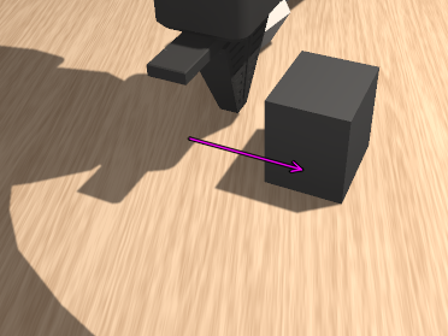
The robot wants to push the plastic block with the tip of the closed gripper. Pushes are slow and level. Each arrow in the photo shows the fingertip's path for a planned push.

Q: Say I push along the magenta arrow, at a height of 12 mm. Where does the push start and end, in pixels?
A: From (189, 138) to (301, 169)

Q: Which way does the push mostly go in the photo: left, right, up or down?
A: right

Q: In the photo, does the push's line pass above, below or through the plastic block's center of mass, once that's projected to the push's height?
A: Below it

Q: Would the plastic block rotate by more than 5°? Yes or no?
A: Yes
